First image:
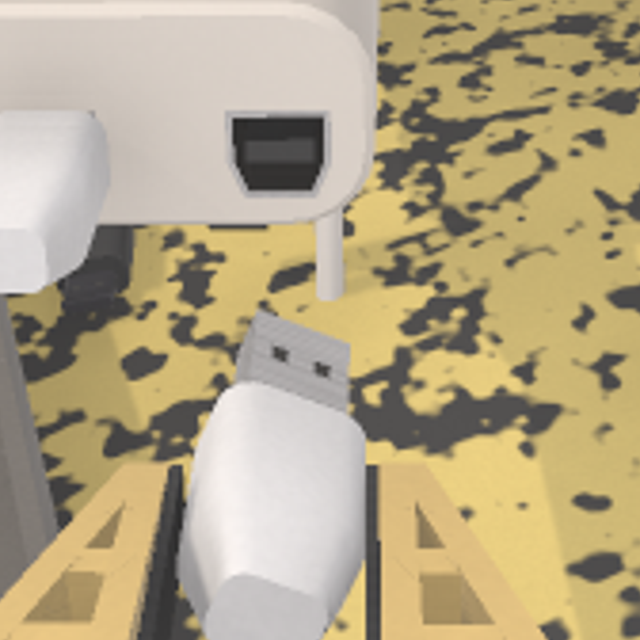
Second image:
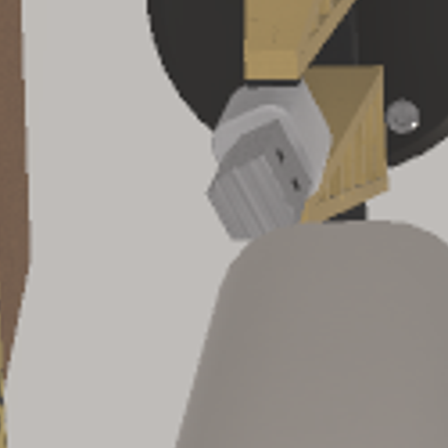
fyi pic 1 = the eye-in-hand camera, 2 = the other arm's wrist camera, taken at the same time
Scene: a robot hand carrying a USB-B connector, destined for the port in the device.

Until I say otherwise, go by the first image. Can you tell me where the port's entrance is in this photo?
(279,154)

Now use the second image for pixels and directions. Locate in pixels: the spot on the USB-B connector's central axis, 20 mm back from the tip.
(274,138)

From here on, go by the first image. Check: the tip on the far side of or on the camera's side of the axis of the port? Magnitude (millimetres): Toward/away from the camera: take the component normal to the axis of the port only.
6.9 mm to the far side

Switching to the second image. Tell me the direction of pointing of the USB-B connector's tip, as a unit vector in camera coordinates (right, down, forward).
[-0.09, 0.36, -0.93]

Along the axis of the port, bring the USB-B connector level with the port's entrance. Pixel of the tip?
(225,296)

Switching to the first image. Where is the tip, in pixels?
(287,360)

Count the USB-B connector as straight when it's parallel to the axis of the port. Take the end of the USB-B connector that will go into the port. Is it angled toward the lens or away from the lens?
Away from the lens

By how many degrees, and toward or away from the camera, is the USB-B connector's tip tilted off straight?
3 degrees, away from the camera.

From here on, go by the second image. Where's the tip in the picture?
(249,204)

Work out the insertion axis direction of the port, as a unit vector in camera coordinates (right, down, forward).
[-0.04, 0.34, -0.94]

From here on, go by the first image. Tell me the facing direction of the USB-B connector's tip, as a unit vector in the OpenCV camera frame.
[0.04, -0.36, 0.93]

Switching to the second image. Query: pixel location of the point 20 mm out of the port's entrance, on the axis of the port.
(320,229)

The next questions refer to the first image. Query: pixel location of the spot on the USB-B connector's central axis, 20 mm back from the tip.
(274,512)

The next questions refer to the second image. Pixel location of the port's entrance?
(309,313)

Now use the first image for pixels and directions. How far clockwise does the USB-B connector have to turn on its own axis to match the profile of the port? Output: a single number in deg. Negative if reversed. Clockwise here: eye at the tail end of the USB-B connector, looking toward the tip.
-24

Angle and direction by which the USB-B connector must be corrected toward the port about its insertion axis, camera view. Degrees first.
24° counterclockwise

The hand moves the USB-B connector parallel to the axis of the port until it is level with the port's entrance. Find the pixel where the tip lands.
(301,223)
